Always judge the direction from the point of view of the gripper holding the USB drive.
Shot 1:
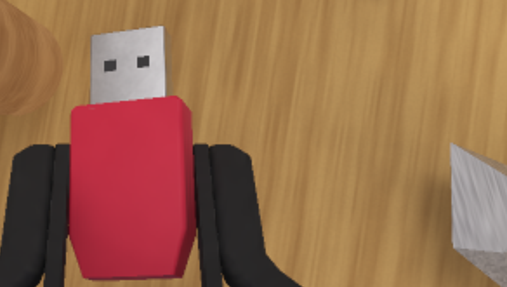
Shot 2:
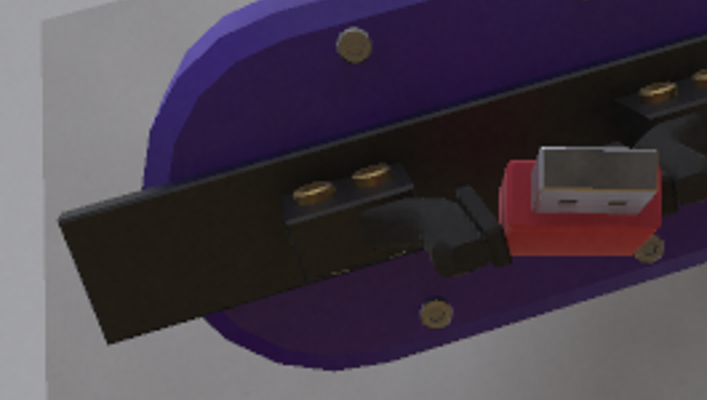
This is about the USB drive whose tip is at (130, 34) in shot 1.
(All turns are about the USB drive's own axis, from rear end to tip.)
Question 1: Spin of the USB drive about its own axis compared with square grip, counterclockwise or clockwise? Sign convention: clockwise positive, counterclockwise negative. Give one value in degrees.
-18
